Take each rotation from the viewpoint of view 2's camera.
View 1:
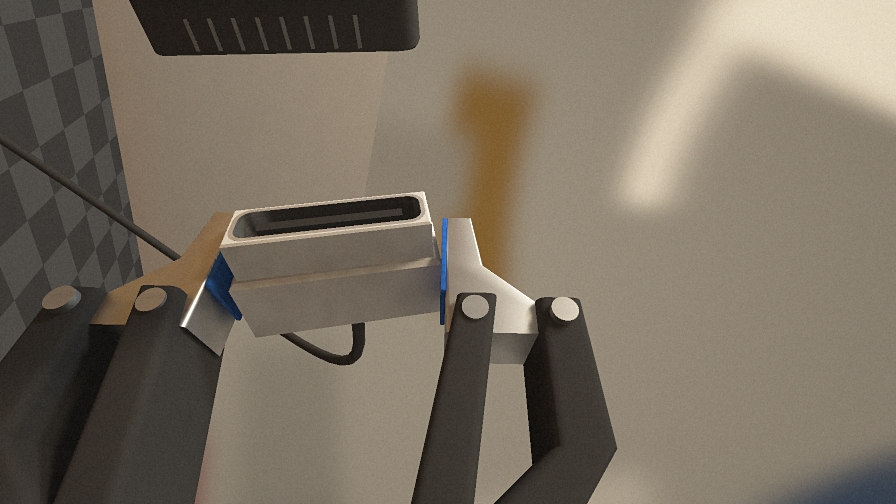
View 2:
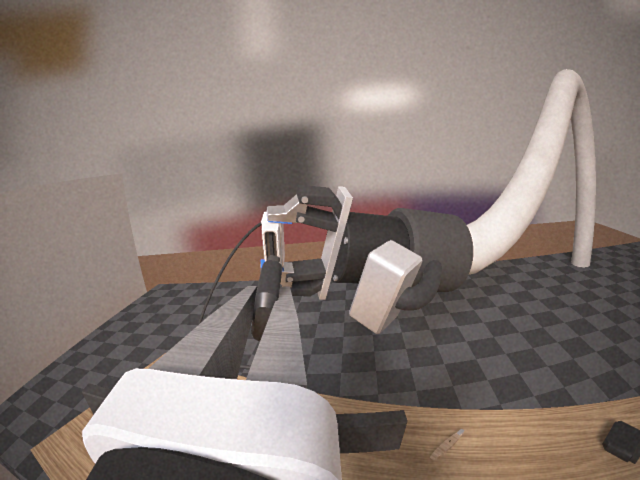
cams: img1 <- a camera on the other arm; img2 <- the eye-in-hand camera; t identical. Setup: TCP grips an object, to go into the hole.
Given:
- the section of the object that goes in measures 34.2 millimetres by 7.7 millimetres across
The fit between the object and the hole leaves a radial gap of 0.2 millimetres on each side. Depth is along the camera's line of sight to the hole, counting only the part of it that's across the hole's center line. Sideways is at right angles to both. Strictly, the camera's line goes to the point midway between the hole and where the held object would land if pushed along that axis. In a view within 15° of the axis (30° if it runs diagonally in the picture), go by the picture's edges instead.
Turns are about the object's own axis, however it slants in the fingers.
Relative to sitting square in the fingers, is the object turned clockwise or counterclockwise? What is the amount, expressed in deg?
12.0° clockwise
